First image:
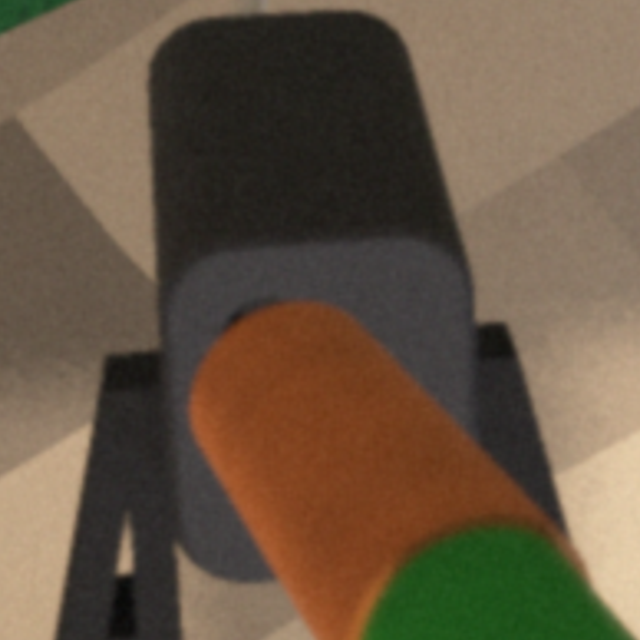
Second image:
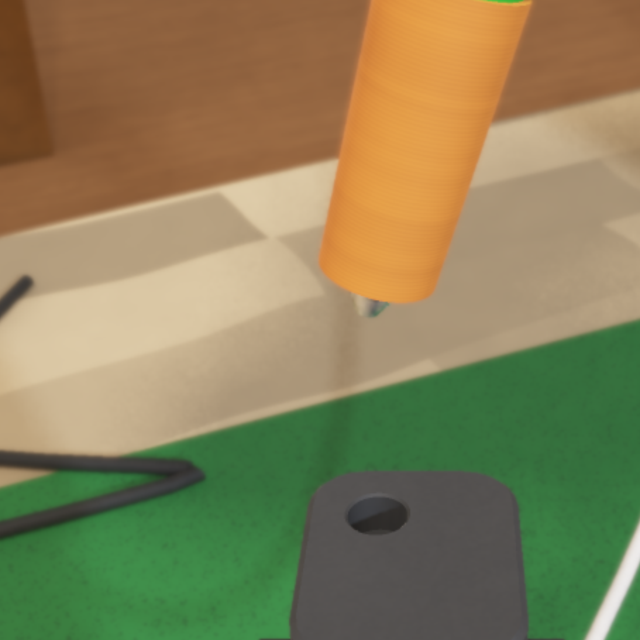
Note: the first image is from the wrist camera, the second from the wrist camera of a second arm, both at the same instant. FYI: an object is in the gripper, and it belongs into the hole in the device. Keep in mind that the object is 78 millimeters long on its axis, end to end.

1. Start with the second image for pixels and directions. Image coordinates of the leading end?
x=366, y=311
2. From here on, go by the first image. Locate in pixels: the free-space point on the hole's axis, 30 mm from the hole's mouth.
x=295, y=557
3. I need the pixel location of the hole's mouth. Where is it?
x=268, y=340
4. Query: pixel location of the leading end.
x=262, y=360
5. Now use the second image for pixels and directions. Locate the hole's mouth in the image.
x=377, y=513
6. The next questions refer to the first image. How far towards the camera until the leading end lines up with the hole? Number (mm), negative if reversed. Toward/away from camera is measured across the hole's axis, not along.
-8.9
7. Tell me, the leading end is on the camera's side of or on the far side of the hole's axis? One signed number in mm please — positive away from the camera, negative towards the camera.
-8.9
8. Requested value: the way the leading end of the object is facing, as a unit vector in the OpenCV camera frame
[-0.49, -0.34, 0.80]
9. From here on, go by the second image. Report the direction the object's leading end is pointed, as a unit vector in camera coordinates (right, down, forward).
[-0.26, 0.86, 0.44]
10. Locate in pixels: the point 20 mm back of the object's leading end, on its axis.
x=413, y=138
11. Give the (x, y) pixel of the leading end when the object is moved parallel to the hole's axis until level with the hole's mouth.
x=372, y=463
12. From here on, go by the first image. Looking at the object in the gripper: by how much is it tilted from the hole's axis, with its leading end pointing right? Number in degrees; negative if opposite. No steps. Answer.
-15
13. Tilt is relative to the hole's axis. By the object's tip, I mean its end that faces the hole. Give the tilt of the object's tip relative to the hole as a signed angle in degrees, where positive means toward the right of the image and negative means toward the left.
-15°
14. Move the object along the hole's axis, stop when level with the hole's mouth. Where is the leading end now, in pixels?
x=247, y=231
